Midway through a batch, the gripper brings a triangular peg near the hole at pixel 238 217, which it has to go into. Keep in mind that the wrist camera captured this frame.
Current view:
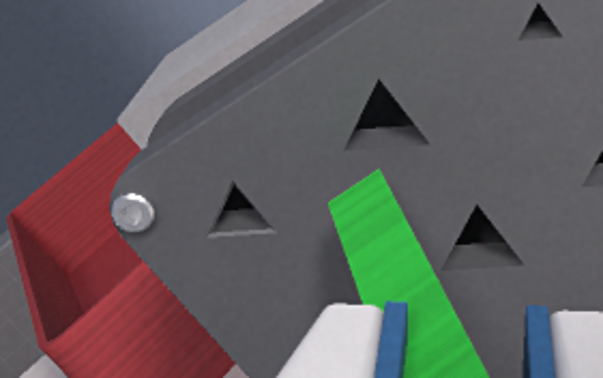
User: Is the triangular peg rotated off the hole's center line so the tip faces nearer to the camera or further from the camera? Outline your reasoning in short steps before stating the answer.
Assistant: Tip at (362, 198)
30 mm back along its center line: (405, 296)
If it were straight, that would be at (330, 341)
The difference has a component of 54.7 px nearer to the camera
At about 7.41 px/mm, that's 54.7 / 7.41 = 7.4 mm
Its rear end leans asin(7.4 / 30) = 14° that way, so its tip points further from the camera
Final answer: Further
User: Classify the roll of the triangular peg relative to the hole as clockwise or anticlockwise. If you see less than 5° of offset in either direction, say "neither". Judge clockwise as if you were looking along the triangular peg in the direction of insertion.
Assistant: Clockwise
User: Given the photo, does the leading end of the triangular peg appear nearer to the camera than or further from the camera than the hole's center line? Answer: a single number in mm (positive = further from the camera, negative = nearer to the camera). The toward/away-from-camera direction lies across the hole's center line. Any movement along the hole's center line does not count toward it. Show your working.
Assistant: Tip at (362, 198), hole at (238, 217)
Gap along the axis ≈ 6.7 mm
Pushed straight in, it lands at (367, 174)
Its miss has a component of 78.0 px nearer to the camera
Scale that way ≈ 5.78 px/mm
Offset = 78.0 / 5.78 = 13.5 mm
Final answer: -13.5
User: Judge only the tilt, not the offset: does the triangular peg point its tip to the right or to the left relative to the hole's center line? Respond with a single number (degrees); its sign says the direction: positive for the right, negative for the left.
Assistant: -13
